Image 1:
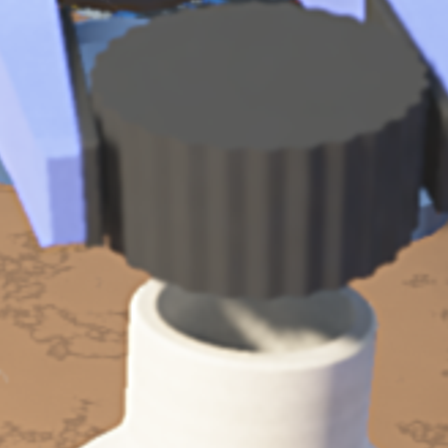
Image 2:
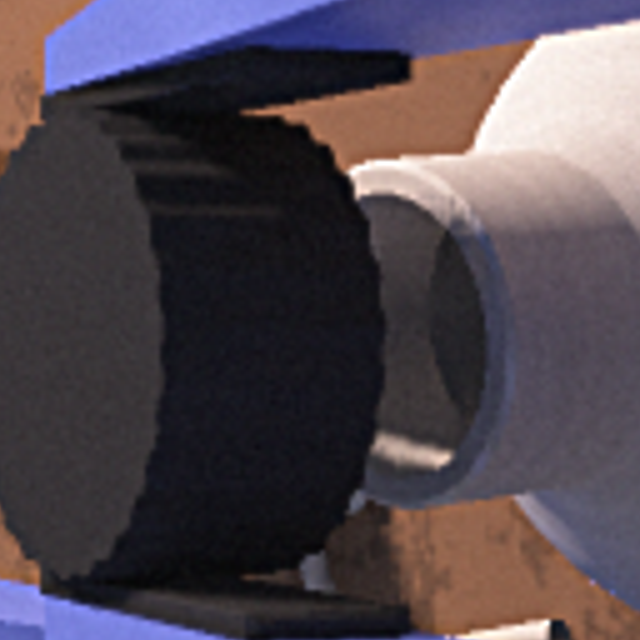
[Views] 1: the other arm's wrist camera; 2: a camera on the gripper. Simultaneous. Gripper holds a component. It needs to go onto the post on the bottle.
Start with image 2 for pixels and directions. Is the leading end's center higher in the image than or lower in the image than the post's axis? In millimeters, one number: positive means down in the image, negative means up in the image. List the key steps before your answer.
Leading end at [263, 344], post at [386, 336]
Gap along the axis ≈ 11.6 mm
Pushed straight on, it lands at [386, 330]
Its miss has a component of 5.3 px up in the image
Scale that way ≈ 13.01 px/mm
Offset = 5.3 / 13.01 = 0.4 mm
Answer: -0.4
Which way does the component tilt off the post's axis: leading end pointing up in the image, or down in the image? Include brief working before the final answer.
Leading end at [263, 344]
10 mm back along its center line: [141, 344]
If it were straight, that would be at [151, 357]
The difference has a component of 13.7 px up in the image
At about 13.62 px/mm, that's 13.7 / 13.62 = 1.0 mm
Its back end leans asin(1.0 / 10) = 6° that way, so its leading end points down in the image
Answer: down
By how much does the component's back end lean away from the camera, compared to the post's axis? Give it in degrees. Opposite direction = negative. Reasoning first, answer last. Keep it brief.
Leading end at [263, 344]
10 mm back along its center line: [141, 344]
If it were straight, that would be at [151, 357]
The difference has a component of 10.5 px away from the camera
At about 7.75 px/mm, that's 10.5 / 7.75 = 1.4 mm
Its back end leans asin(1.4 / 10) = 8° that way, so its leading end points towards the camera
Answer: 8
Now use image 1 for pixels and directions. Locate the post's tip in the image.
[255, 307]
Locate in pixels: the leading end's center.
[258, 209]
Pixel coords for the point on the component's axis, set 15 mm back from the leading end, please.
[259, 84]
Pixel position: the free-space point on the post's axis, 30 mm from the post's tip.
[274, 45]
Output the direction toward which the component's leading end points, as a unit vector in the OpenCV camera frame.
[-0.02, 0.87, 0.50]
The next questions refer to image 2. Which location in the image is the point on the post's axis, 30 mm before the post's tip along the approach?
[54, 373]
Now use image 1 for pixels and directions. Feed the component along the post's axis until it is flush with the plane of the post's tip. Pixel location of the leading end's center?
[251, 307]
